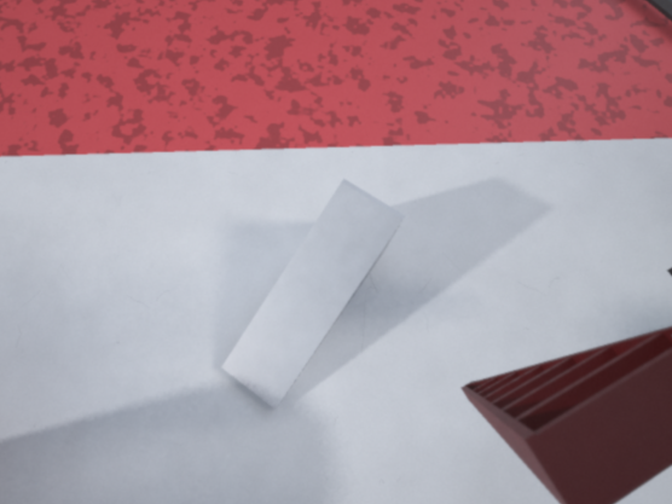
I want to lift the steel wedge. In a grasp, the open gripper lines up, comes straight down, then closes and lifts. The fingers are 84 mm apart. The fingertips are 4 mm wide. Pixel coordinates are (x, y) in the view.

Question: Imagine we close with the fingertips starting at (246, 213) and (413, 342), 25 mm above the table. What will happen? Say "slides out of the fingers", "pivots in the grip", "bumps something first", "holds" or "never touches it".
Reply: holds
